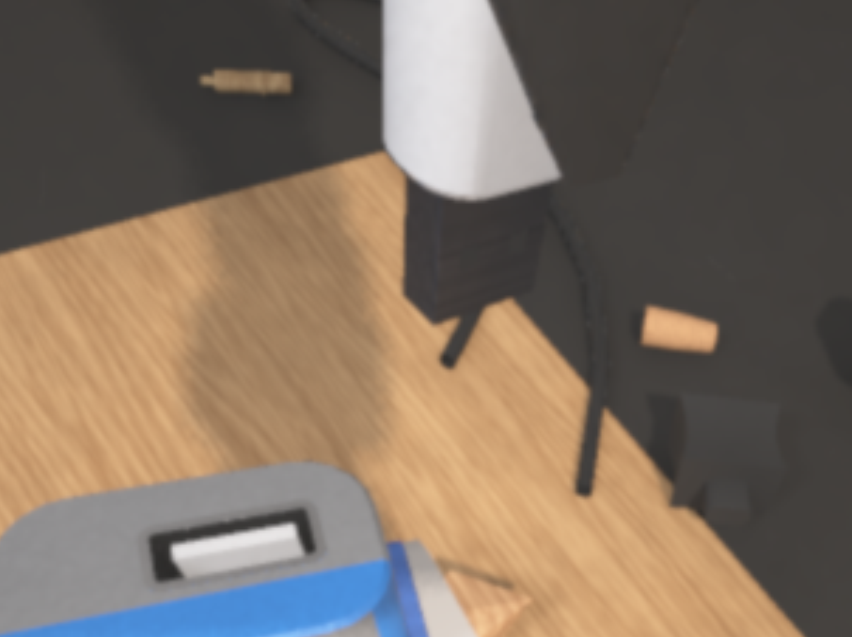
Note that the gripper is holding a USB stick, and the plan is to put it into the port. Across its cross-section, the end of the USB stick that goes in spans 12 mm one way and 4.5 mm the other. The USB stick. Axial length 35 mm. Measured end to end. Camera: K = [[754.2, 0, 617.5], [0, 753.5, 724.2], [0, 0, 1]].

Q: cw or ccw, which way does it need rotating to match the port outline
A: cw
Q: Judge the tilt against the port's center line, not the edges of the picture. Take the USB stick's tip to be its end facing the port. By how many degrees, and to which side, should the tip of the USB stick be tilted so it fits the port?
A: 8.3° to the right
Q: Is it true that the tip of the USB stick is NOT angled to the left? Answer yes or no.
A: no
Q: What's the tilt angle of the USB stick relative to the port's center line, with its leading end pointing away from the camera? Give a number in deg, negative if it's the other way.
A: -0.5
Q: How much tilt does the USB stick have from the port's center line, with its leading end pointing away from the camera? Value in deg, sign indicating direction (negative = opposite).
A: -0.5
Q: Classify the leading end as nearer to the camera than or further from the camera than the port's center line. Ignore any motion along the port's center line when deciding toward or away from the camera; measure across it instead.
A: further
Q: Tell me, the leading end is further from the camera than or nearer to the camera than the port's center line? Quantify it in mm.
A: further, 19.8 mm
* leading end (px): (470, 294)
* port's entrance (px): (233, 544)
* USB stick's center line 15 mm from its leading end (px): (489, 110)
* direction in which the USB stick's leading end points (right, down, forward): [-0.27, 0.42, 0.87]
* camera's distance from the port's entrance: 7.1 cm
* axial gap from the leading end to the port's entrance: 4.9 mm
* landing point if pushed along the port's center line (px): (472, 339)
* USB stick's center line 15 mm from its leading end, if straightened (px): (461, 110)
